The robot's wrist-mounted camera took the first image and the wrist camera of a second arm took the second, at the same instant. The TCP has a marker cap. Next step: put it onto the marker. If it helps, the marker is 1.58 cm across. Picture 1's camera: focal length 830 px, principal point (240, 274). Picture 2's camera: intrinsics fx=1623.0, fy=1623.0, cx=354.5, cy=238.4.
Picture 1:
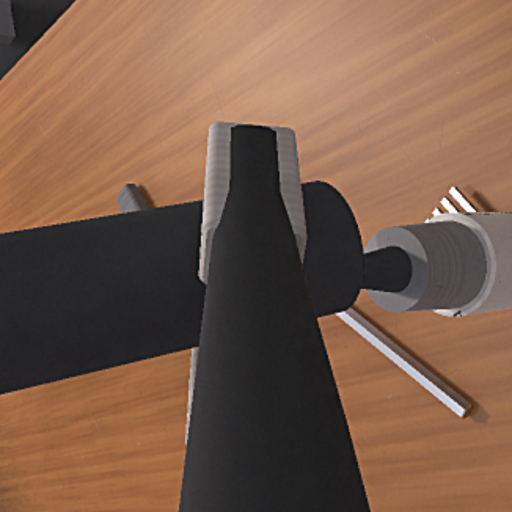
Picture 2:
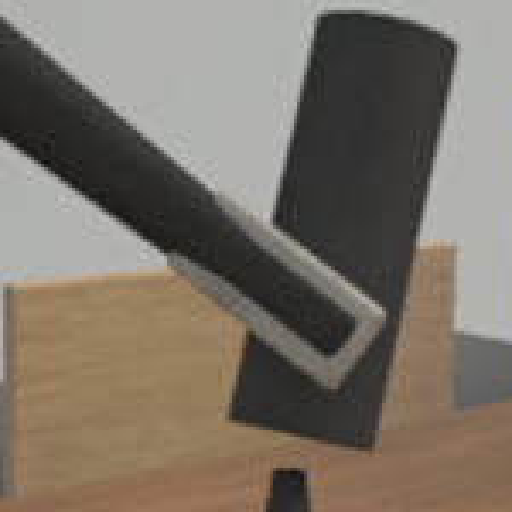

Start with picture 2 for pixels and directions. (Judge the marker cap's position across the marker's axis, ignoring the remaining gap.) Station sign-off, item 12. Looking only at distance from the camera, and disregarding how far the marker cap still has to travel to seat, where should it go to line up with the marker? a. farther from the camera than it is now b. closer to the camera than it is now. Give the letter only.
a
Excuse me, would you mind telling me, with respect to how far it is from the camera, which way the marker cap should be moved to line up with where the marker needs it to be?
Farther from the camera
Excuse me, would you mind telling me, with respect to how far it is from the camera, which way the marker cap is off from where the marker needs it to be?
Too near the camera
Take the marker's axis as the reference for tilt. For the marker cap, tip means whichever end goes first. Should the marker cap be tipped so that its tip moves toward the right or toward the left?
Its tip should move toward the right.
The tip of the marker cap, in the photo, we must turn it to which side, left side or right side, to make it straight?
right
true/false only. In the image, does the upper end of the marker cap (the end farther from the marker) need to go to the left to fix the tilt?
true
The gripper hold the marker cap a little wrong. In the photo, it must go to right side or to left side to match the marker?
Left side
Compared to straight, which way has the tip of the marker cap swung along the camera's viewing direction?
Toward the camera
